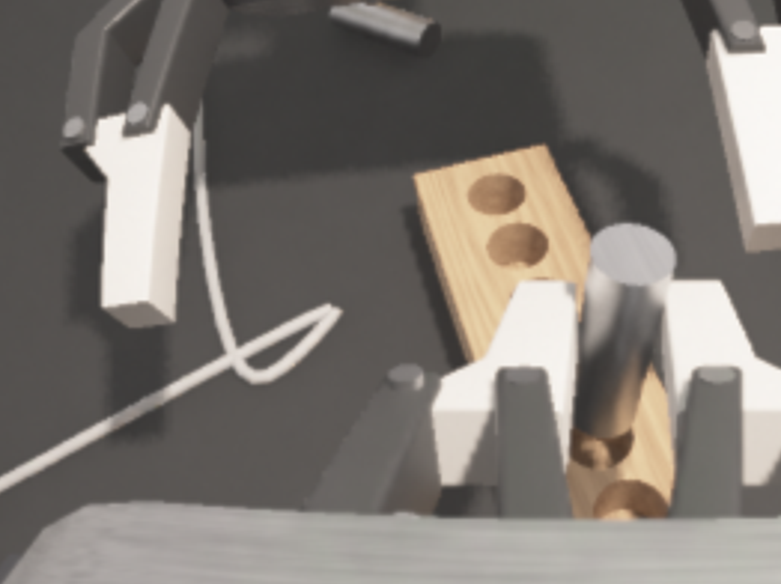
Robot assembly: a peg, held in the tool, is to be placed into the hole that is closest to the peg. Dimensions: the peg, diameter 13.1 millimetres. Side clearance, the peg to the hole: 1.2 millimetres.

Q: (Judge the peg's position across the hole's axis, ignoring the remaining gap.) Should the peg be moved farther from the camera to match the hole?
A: Yes
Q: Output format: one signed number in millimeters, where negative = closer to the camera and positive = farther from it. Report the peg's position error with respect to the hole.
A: -6
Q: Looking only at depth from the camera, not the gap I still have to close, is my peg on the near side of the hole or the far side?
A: It's on the near side.
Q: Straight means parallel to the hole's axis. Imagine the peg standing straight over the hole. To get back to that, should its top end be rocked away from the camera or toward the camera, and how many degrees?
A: Toward the camera, 5 degrees.
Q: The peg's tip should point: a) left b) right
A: b
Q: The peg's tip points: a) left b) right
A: a
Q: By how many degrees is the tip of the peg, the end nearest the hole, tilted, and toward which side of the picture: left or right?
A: 4° to the left
